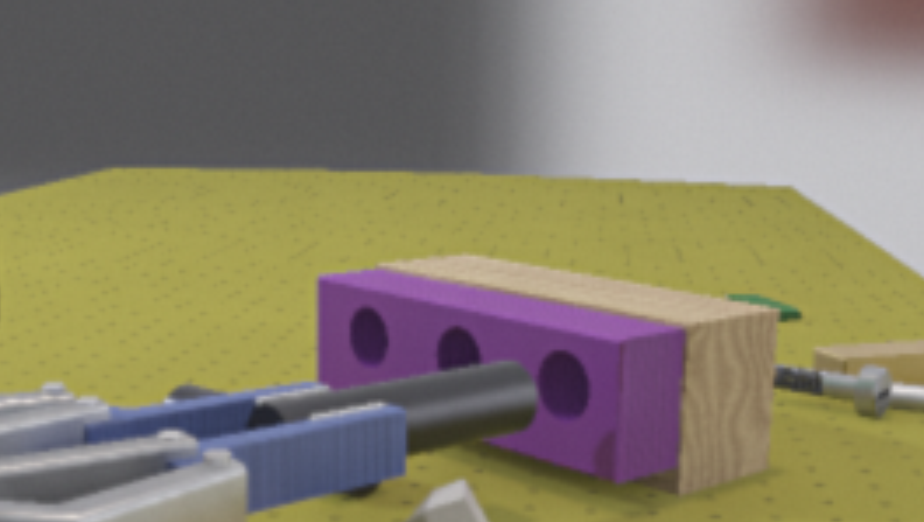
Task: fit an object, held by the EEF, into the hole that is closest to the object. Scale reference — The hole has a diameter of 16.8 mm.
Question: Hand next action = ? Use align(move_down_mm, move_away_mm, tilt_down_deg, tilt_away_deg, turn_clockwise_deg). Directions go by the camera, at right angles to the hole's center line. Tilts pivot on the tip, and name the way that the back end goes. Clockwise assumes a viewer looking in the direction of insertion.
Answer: align(-0.1, 0.0, 0, 0, 0)
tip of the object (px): (511,396)
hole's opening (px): (563,386)
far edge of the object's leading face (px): (488,401)
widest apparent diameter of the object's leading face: 73 px
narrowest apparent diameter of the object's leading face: 49 px
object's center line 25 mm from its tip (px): (426,413)
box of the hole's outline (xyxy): [537, 349, 589, 421]
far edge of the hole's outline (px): (538,390)
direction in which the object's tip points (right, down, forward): [0.75, -0.13, 0.65]
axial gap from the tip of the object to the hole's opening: 16 mm
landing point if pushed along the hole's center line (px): (563,386)
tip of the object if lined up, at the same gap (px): (511,396)
